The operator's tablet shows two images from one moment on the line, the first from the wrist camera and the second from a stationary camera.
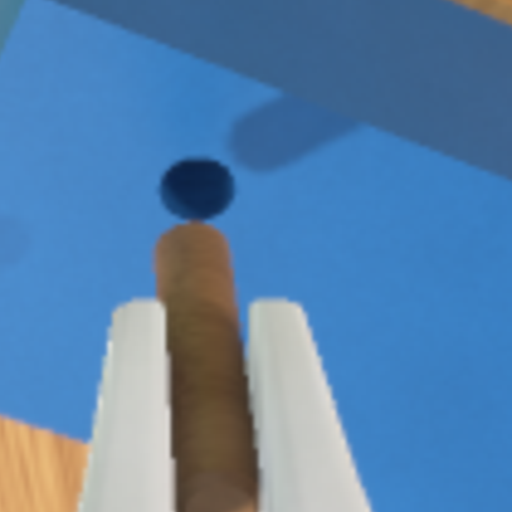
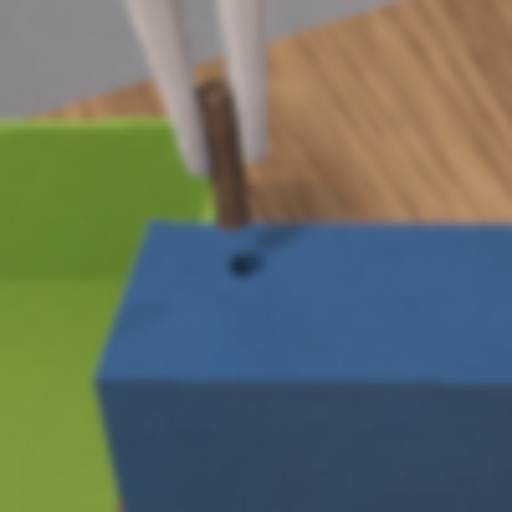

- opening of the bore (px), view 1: (197, 189)
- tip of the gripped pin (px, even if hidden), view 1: (191, 247)
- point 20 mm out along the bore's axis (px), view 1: (207, 348)
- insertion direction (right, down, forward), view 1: [-0.01, -0.61, 0.79]
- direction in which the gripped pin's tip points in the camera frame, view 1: [-0.04, -0.62, 0.78]
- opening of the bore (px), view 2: (247, 263)
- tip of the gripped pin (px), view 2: (234, 223)
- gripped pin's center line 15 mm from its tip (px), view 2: (223, 150)
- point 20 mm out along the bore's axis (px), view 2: (229, 168)
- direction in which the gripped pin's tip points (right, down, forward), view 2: [0.01, 0.83, 0.56]
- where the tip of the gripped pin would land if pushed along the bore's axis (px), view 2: (241, 263)
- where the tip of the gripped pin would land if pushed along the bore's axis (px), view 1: (187, 184)
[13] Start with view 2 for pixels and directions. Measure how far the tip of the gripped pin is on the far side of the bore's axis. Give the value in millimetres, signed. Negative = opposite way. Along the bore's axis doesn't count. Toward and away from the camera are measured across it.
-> 0.4
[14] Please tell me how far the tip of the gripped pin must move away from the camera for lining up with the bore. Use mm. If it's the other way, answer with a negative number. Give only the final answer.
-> -0.4
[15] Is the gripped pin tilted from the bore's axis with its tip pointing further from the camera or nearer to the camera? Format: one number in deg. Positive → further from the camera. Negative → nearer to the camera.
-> 1
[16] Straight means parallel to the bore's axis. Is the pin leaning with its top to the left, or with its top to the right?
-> Top to the right
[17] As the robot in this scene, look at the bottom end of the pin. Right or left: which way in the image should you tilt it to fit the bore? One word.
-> right
